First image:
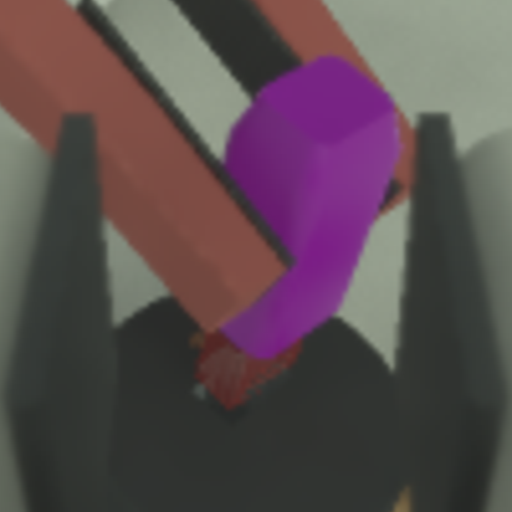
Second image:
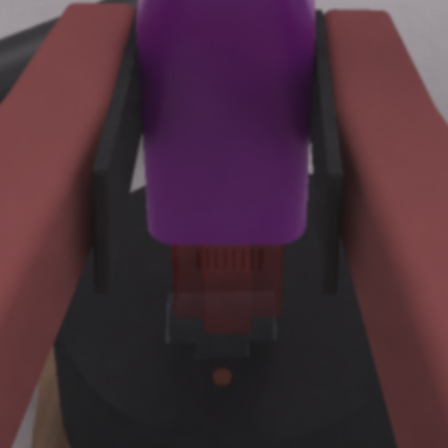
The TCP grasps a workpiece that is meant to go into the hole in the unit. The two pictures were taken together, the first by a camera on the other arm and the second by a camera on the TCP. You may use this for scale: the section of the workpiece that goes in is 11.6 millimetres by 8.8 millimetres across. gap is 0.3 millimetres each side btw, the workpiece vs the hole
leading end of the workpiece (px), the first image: (244, 370)
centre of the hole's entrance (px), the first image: (243, 382)
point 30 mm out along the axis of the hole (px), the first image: (291, 236)
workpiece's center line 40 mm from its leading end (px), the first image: (312, 153)
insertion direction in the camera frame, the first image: [-0.19, 0.63, 0.76]
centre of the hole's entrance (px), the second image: (221, 316)
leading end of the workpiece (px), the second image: (228, 295)
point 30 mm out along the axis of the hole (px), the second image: (222, 116)
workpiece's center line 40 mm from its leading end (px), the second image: (227, 10)
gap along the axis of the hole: 3.5 mm
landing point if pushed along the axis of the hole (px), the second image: (228, 316)
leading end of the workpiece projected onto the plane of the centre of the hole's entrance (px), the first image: (239, 385)
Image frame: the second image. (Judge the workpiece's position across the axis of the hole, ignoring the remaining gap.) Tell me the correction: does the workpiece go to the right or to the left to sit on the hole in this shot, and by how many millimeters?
To the left, 0.8 millimeters
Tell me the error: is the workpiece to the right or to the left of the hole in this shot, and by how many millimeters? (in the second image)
To the right, 0.8 millimeters
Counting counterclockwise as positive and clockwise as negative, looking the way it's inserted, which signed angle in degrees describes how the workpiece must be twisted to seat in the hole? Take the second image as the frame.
2°
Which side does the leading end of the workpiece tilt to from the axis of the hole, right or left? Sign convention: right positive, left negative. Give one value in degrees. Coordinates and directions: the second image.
0
